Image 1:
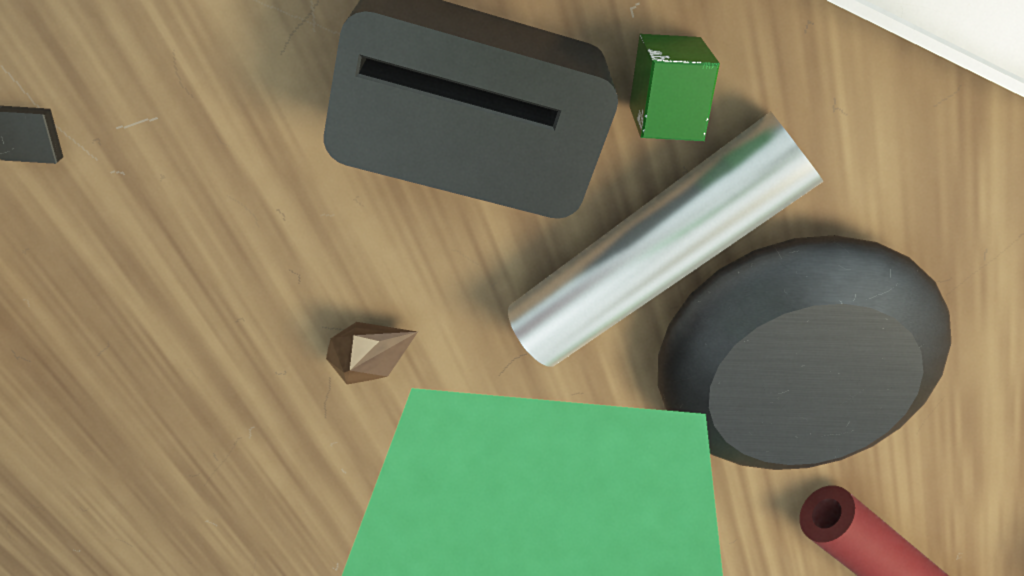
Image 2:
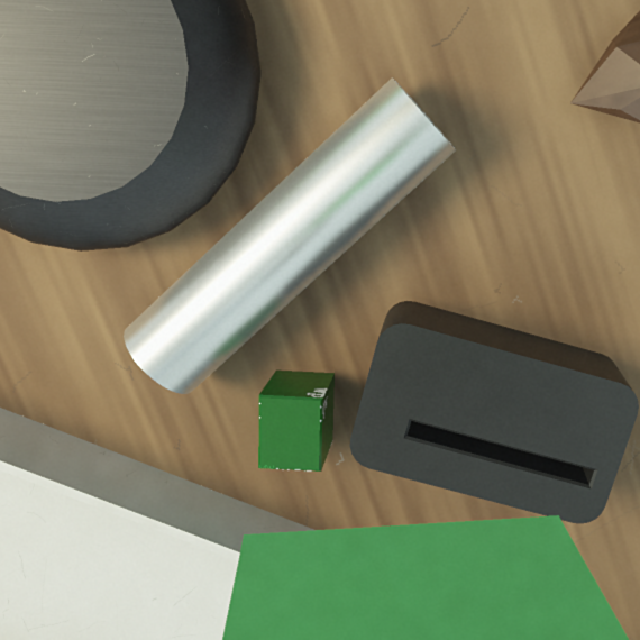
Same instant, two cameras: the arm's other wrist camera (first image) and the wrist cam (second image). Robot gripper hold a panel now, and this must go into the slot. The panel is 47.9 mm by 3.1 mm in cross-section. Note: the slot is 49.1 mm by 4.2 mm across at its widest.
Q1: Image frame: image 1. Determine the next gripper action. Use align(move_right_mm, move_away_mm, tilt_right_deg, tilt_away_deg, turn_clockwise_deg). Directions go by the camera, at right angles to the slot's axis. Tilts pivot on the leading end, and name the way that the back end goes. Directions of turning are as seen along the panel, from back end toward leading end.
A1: align(-20.7, -21.2, 8, 0, 16)
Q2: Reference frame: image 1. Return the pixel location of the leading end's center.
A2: [555, 407]
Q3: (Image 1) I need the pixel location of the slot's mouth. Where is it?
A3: [459, 93]
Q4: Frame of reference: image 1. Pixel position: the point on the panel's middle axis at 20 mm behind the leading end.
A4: [543, 500]
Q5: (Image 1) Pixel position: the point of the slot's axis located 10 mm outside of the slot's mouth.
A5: [457, 108]
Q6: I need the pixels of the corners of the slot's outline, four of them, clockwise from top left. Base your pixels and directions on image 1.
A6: [361, 57], [558, 112], [552, 127], [358, 74]
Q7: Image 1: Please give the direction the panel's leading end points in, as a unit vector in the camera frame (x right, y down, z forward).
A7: [0.13, -0.54, 0.83]
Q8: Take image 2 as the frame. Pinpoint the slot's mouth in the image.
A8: [501, 454]
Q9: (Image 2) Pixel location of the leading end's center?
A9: [404, 533]
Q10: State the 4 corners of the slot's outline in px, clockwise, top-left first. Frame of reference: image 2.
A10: [411, 421], [594, 471], [589, 486], [406, 436]
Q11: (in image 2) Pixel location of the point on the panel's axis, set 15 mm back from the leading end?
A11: [413, 584]
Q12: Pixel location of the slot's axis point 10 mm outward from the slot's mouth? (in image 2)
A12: [503, 469]
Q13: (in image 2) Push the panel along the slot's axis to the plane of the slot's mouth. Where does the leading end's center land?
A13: [423, 371]
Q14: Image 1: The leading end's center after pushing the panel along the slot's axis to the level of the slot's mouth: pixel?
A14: [539, 176]
